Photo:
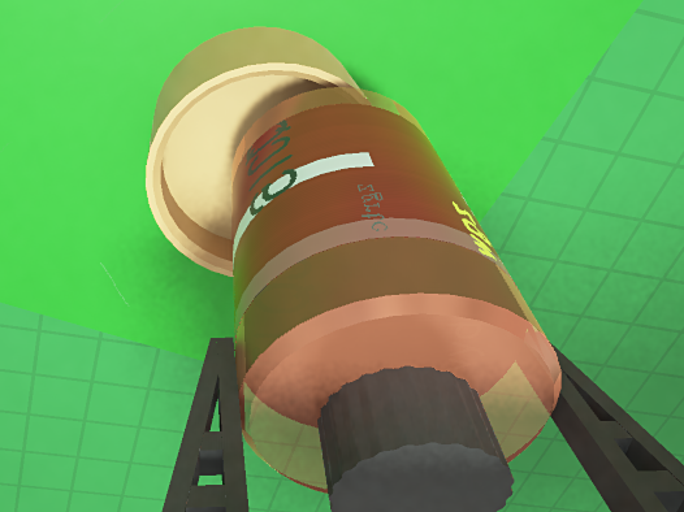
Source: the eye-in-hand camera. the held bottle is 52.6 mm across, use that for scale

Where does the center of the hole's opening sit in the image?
(270, 181)

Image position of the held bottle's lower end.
(329, 172)

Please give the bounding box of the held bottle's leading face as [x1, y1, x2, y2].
[239, 91, 421, 241]

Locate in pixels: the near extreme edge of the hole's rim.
(234, 84)

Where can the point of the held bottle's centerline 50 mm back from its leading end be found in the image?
(370, 317)

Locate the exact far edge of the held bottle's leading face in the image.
(349, 237)

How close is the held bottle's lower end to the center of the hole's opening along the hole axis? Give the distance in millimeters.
4 mm

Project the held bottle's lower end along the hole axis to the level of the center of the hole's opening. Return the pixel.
(326, 165)

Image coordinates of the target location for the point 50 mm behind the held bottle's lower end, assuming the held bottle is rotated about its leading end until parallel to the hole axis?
(385, 299)

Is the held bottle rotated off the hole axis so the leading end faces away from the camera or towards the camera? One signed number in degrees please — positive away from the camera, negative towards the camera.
-4

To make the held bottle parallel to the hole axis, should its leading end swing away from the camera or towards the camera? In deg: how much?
away, 4°

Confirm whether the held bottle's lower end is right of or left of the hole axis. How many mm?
right, 16 mm

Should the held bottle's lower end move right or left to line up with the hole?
left
